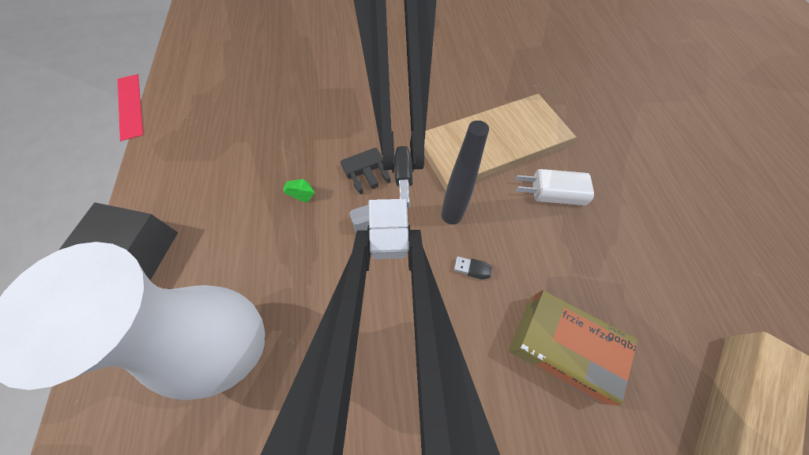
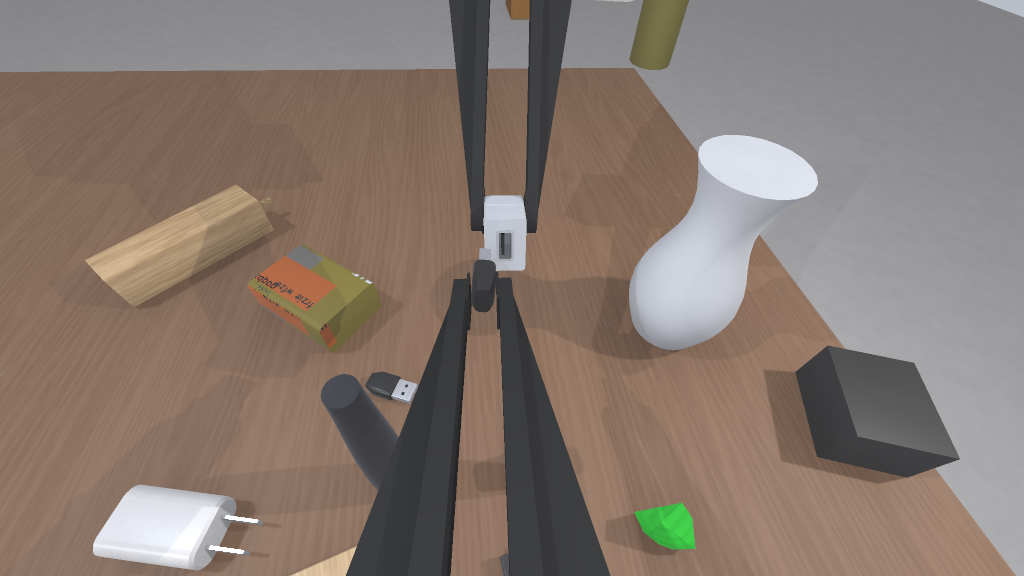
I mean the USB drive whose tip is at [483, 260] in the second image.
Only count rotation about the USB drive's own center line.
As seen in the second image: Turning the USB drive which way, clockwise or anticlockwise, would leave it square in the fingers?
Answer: Anticlockwise

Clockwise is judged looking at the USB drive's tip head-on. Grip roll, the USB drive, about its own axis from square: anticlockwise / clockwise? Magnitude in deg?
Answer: Anticlockwise, 6.9 deg
